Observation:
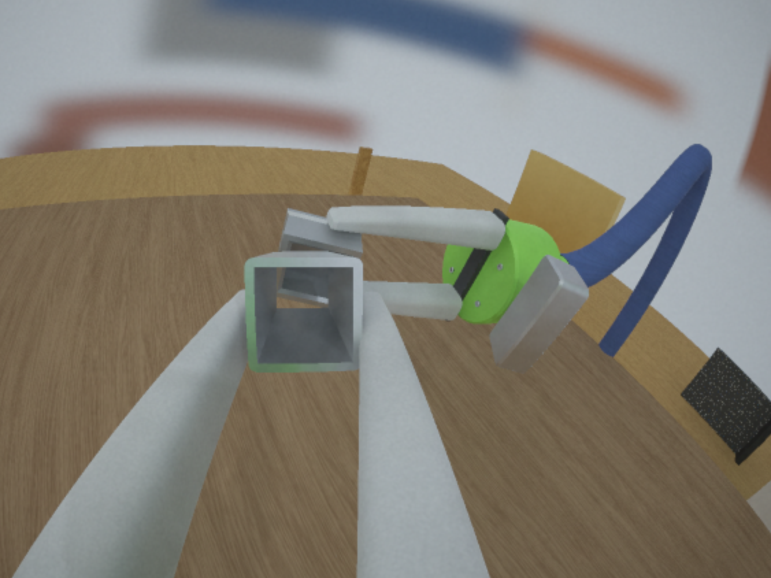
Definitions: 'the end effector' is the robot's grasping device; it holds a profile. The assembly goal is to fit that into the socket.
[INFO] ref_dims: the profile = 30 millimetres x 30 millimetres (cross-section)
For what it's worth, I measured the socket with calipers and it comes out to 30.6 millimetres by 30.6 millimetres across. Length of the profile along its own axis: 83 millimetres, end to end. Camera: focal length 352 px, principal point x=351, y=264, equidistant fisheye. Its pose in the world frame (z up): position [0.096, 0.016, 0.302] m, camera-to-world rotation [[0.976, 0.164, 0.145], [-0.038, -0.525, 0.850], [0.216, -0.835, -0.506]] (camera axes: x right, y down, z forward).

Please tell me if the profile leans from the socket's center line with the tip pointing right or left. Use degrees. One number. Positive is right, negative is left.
-2
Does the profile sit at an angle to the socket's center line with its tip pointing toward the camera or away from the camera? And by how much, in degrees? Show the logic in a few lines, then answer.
If it were straight, the profile would be seen about 38° from end-on
It's seen about 6° from end-on
Its rear end leans 38 - 6 = 32° toward the camera, so its tip points away from the camera
Answer: away, 32°
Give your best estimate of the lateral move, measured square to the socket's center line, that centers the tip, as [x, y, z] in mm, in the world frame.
[5.8, 0.3, -5.9]
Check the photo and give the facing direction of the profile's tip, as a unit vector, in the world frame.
[-0.01, 0.87, -0.49]
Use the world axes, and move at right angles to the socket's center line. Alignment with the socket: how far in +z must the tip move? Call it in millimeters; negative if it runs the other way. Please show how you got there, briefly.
Move right ≈ 5.5 mm, along [1.00, 0.00, 0.05]
Move away from the camera ≈ 6.2 mm, along [0.05, 0.04, -1.00]
z: 5.5 × 0.05 + 6.2 × -1.0 = -5.9 mm
Answer: -5.9
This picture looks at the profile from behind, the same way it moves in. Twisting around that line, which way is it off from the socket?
Counterclockwise.
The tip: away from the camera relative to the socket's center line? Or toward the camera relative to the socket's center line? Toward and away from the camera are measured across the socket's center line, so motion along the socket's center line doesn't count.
toward
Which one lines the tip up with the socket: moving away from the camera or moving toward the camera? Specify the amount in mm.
away, 6.2 mm
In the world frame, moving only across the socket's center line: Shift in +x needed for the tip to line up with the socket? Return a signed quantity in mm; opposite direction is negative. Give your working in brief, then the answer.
Move right ≈ 5.5 mm, along [1.00, 0.00, 0.05]
Move away from the camera ≈ 6.2 mm, along [0.05, 0.04, -1.00]
x: 5.5 × 1.0 + 6.2 × 0.05 = 5.8 mm
Answer: 5.8
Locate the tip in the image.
x=302, y=282
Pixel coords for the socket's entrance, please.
x=314, y=275
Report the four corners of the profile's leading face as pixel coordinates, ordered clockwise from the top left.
x=271, y=251, x=332, y=251, x=332, y=312, x=272, y=313
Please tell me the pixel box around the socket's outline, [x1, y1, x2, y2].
[280, 244, 349, 302]
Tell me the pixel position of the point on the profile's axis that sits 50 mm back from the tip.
x=303, y=297
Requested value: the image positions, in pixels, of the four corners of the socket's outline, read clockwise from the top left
x=291, y=244, x=349, y=258, x=334, y=302, x=280, y=290
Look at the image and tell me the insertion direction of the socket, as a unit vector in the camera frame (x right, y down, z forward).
[-0.03, -0.56, 0.83]
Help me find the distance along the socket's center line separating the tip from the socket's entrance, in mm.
15.7 mm
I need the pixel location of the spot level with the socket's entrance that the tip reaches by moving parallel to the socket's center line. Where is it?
x=304, y=264
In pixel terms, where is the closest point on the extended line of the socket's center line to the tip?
x=312, y=293
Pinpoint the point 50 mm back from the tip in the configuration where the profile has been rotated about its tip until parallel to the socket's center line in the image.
x=291, y=361
